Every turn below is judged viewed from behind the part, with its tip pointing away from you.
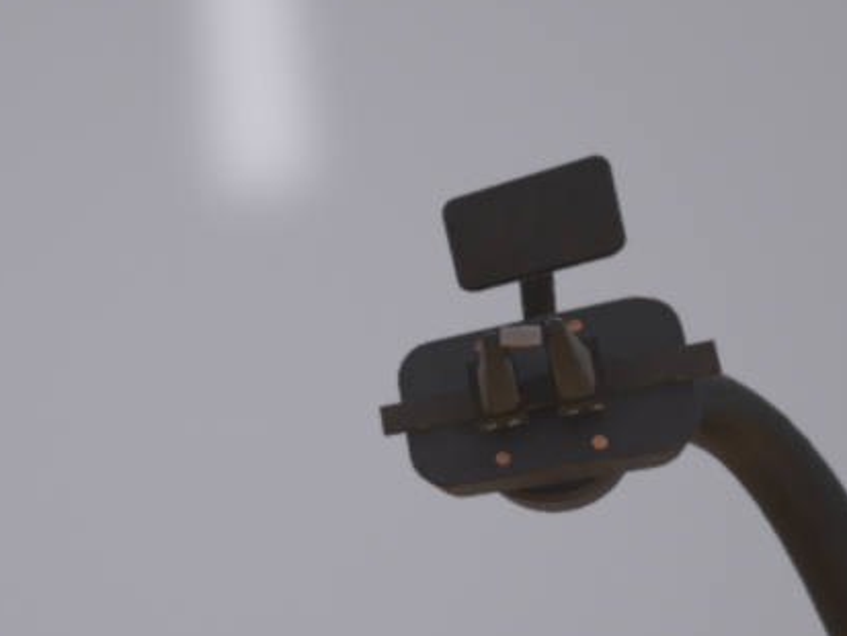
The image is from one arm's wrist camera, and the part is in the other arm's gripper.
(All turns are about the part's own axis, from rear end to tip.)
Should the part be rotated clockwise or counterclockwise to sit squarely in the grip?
clockwise
